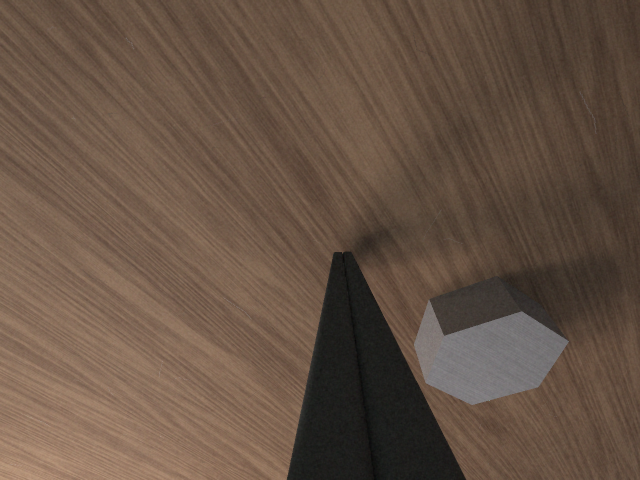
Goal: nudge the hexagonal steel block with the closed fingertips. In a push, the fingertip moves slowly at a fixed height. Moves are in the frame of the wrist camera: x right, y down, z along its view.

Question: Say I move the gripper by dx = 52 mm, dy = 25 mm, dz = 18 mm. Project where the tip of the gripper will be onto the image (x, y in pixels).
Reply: [448, 316]

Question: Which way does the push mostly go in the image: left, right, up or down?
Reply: right

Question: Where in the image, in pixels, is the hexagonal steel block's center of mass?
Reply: [483, 343]

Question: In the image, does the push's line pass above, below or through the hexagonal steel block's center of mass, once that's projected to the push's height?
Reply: Through it

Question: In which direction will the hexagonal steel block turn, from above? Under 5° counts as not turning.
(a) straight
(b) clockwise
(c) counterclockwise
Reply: a

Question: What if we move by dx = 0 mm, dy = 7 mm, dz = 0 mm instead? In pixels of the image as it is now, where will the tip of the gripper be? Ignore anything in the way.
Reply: [342, 281]
